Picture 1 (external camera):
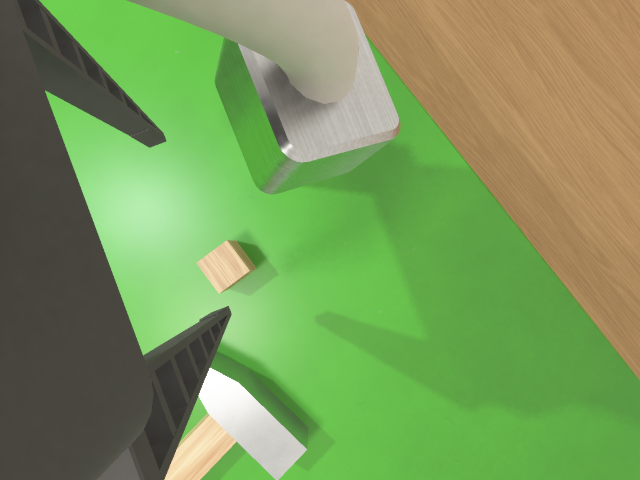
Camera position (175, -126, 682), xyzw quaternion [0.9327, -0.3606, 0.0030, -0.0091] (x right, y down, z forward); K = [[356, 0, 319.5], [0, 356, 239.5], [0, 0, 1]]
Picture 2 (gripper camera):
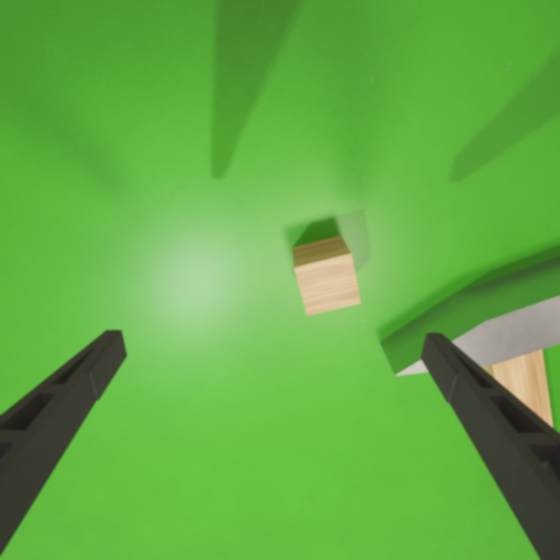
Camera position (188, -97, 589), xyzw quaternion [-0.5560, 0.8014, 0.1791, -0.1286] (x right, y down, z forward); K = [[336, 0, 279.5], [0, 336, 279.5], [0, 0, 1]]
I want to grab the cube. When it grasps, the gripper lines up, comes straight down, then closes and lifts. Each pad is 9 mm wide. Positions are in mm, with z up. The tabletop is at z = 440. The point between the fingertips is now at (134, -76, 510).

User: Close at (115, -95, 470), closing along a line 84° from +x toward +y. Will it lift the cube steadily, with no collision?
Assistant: No
